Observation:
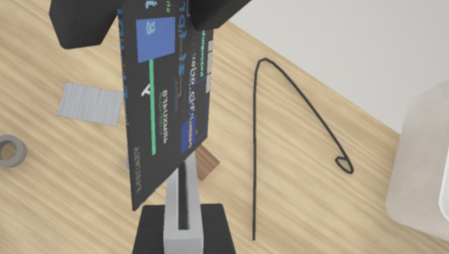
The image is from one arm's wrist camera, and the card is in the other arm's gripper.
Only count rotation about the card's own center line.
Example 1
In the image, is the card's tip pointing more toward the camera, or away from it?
away

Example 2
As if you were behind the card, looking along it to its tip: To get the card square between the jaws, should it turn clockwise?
yes
